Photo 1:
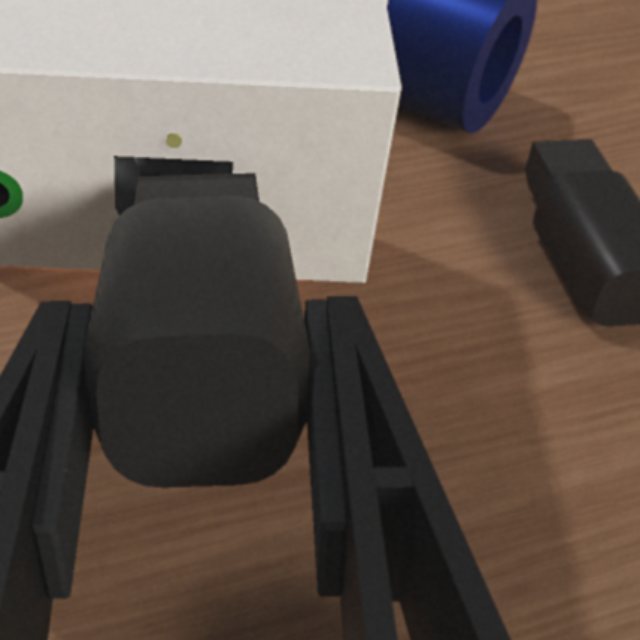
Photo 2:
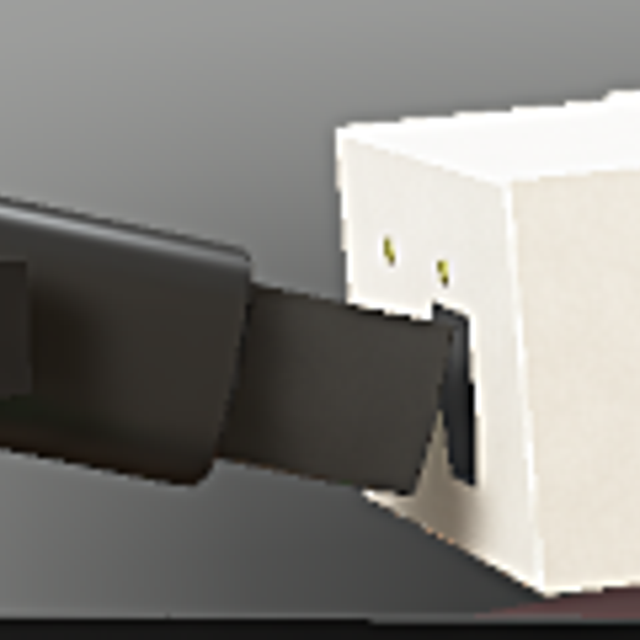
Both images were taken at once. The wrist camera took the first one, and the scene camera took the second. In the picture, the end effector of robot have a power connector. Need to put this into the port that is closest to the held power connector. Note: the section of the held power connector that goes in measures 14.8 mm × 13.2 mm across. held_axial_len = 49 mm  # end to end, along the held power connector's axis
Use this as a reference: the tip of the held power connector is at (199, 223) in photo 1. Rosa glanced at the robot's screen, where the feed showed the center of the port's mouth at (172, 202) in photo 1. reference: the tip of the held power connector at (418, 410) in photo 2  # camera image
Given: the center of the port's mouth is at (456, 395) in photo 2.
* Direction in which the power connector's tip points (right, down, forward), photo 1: [-0.01, -0.47, 0.89]

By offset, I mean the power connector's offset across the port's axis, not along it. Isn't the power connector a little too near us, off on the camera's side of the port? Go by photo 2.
Yes
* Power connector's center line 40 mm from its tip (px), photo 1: (198, 366)

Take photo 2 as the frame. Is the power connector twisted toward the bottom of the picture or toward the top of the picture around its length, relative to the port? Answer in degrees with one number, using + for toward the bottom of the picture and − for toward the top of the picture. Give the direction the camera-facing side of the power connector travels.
-4
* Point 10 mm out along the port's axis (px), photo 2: (328, 409)

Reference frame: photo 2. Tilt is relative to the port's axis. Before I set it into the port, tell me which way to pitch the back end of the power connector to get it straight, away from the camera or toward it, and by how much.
Away from the camera by 3°

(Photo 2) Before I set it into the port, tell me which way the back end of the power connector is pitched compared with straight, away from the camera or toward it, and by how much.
Toward the camera by 3°
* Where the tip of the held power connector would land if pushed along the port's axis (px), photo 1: (199, 206)
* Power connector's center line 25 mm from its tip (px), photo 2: (99, 344)
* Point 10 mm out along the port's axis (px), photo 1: (169, 250)
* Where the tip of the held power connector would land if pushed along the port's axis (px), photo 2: (465, 405)

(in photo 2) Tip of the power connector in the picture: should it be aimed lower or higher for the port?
higher
